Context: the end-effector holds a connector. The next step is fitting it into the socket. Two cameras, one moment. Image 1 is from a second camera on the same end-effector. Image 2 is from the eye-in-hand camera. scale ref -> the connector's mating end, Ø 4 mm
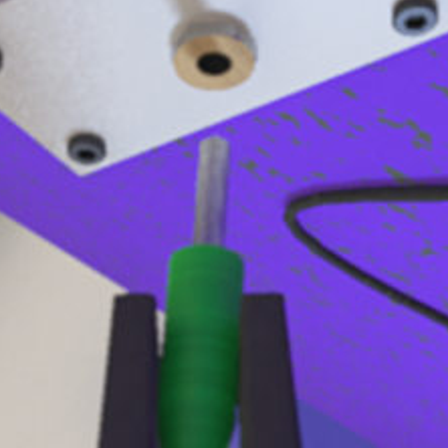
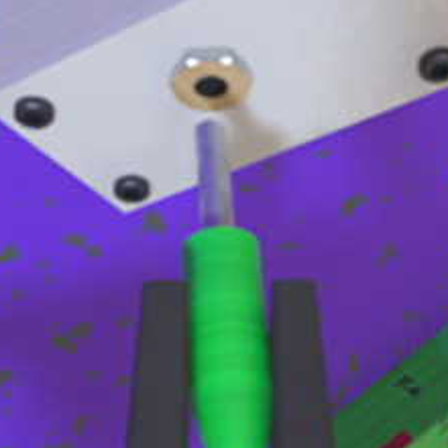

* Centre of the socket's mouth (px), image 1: (214, 63)
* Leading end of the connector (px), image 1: (215, 143)
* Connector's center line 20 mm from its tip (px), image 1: (206, 278)
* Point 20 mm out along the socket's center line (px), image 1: (213, 194)
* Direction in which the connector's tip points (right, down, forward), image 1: [0.07, -0.91, 0.41]
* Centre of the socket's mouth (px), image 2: (211, 87)
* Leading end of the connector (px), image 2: (209, 126)
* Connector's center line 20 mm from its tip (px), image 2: (221, 262)
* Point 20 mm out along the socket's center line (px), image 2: (213, 214)
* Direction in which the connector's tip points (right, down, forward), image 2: [-0.07, -0.91, 0.42]
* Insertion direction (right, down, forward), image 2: [-0.02, -0.91, 0.42]
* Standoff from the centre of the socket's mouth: 9.4 mm
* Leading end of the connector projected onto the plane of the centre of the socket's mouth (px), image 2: (208, 66)
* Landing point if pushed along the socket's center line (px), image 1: (216, 84)

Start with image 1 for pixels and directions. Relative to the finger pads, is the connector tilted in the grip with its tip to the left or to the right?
Right

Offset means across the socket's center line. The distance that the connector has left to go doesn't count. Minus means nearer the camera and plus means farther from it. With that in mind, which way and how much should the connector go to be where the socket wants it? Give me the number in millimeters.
-4.0 mm

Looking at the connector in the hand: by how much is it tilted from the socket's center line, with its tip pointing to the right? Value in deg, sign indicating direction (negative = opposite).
3
